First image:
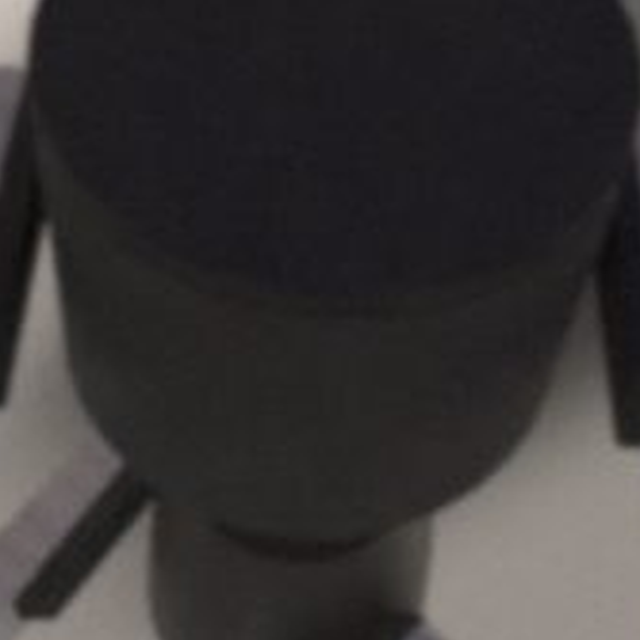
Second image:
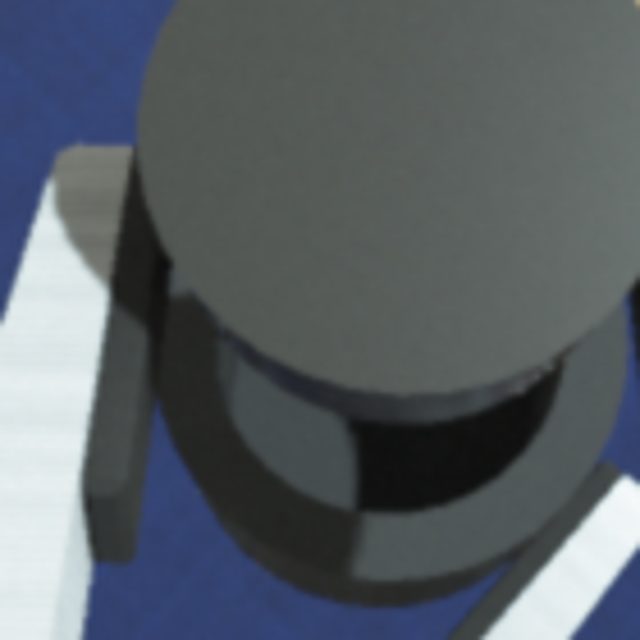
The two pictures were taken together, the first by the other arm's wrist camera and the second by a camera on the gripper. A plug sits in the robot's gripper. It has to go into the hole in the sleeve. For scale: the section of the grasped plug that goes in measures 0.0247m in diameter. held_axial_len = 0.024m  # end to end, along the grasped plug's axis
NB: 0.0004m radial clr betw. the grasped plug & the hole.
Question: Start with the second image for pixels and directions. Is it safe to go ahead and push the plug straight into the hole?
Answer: Yes. It's lined up and straight, so push it straight in.
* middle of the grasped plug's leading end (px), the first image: x=300, y=456
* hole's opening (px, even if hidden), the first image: x=311, y=310
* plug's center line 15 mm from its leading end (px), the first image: x=291, y=536
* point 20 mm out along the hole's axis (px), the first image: x=297, y=447
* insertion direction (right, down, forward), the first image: [0.06, -0.63, -0.77]
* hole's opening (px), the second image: x=390, y=336
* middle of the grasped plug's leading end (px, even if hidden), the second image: x=396, y=255
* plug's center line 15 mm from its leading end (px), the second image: x=404, y=182
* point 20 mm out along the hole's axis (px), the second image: x=397, y=266
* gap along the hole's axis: 21.6 mm
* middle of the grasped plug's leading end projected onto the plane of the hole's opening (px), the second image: x=388, y=332
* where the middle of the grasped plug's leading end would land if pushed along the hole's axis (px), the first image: x=315, y=308
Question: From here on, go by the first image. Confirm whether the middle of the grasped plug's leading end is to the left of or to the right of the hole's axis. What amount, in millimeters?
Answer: 0.3 mm right
